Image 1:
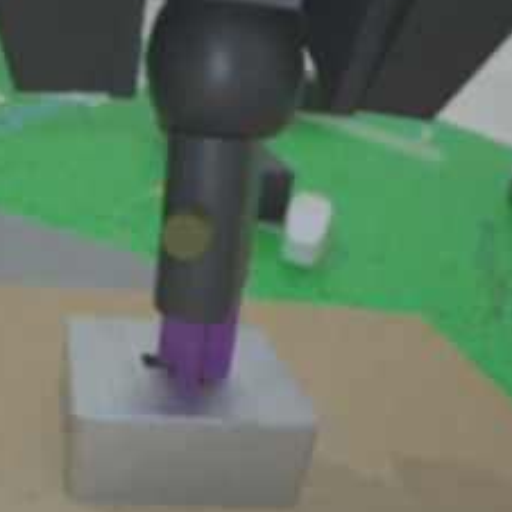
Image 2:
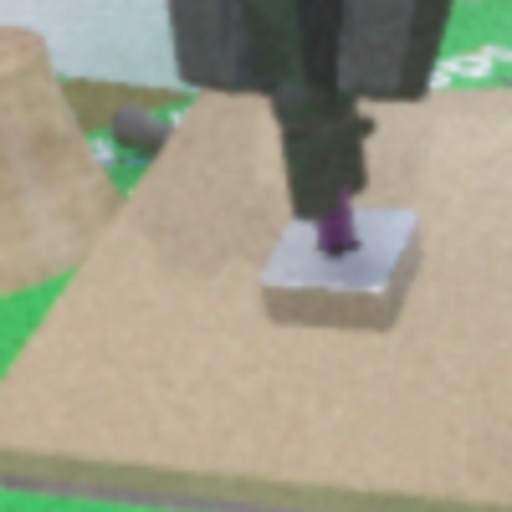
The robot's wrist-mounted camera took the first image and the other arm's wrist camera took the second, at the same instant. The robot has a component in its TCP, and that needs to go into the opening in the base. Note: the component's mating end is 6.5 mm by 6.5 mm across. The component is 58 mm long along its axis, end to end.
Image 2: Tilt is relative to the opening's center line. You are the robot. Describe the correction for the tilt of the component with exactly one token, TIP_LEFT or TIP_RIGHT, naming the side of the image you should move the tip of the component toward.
TIP_RIGHT
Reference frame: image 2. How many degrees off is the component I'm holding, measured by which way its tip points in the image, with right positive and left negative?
-2.0°
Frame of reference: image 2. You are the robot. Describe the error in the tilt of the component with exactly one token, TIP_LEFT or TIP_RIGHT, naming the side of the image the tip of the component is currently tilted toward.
TIP_LEFT
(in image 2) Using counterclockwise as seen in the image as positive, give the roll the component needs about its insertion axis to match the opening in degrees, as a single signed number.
23.0
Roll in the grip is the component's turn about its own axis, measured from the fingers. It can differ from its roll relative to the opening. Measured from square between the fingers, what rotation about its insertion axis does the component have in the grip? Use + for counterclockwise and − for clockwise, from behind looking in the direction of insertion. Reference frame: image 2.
-23.2°
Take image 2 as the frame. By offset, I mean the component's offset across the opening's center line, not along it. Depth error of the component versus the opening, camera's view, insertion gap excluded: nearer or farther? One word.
farther
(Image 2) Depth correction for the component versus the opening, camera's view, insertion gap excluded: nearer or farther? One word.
nearer
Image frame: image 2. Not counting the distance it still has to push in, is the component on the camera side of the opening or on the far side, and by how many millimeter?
On the far side, 1.7 mm.
